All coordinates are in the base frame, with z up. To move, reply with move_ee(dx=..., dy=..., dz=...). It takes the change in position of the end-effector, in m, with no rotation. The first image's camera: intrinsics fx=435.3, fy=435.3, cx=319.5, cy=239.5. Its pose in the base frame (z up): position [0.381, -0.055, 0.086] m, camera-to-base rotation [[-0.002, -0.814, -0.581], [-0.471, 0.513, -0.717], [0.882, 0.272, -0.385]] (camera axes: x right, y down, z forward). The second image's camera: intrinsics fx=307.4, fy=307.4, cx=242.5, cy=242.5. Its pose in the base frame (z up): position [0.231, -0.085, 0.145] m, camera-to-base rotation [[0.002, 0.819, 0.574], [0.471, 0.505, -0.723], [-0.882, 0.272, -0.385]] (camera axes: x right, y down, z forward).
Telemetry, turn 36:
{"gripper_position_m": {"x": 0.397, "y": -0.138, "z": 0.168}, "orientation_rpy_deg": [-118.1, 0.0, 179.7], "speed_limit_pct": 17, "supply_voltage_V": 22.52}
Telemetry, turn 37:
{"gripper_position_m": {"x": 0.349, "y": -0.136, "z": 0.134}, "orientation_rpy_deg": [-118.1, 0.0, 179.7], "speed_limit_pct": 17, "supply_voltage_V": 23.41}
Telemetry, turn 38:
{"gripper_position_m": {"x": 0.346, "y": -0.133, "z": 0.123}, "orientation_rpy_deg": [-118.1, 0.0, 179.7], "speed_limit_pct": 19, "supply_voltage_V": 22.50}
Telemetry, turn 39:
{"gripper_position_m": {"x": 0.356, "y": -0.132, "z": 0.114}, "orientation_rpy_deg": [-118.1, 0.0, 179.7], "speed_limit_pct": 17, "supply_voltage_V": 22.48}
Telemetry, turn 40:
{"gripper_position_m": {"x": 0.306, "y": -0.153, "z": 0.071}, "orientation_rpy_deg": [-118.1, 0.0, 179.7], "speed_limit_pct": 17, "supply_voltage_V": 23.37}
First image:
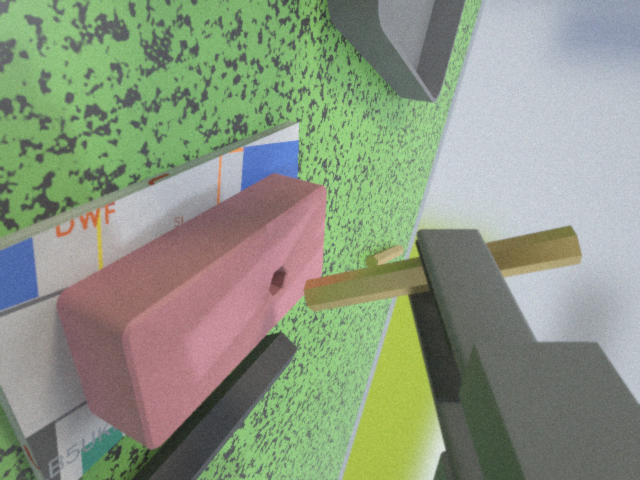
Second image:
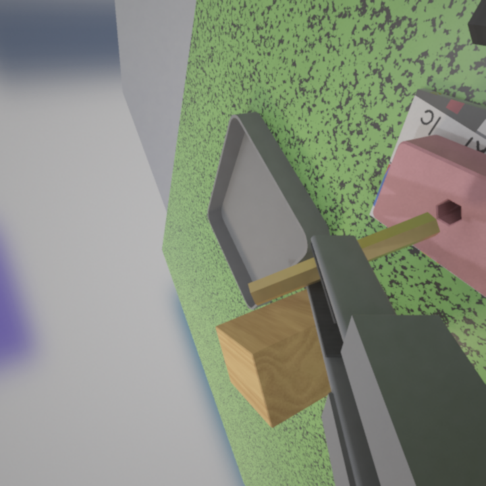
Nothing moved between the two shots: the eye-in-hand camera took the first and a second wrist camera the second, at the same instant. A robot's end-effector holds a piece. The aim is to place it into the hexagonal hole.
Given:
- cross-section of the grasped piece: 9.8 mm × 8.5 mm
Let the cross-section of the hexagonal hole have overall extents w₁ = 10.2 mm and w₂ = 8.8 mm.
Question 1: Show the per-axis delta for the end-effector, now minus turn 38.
{"x": -0.040, "y": -0.020, "z": -0.052}
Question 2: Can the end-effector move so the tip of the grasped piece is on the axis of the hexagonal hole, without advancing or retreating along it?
move_ee(dx=-0.001, dy=-0.002, dz=0.000)
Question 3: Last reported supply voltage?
23.37 V
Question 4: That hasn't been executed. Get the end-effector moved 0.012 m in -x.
move_ee(dx=-0.012, dy=0.000, dz=0.000)
